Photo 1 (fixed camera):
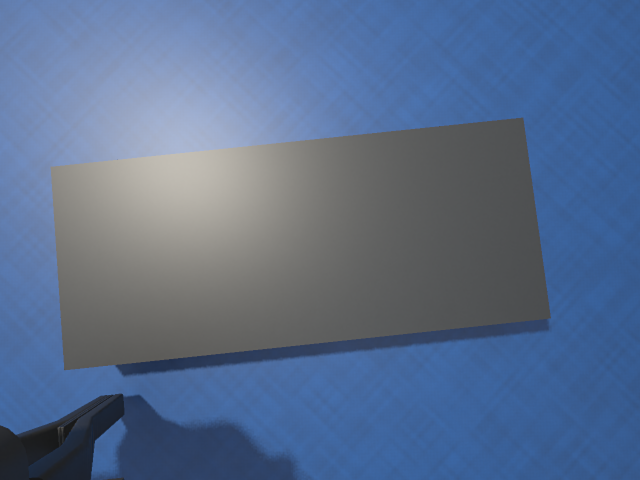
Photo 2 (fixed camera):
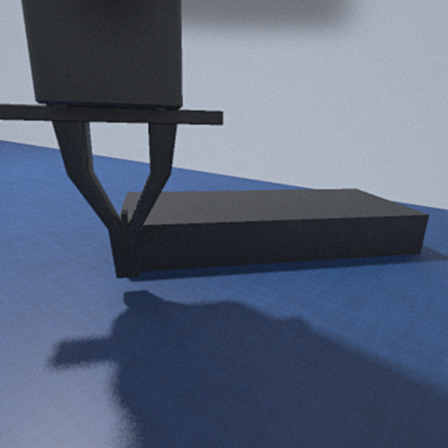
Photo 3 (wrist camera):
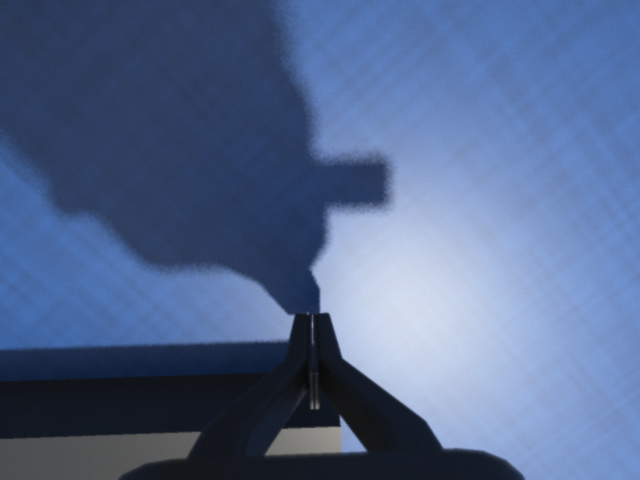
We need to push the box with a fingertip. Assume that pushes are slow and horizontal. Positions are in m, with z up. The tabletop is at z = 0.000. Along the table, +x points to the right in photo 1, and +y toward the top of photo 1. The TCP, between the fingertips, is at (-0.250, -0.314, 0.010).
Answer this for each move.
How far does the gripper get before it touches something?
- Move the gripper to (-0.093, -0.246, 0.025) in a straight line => About 0.057 m
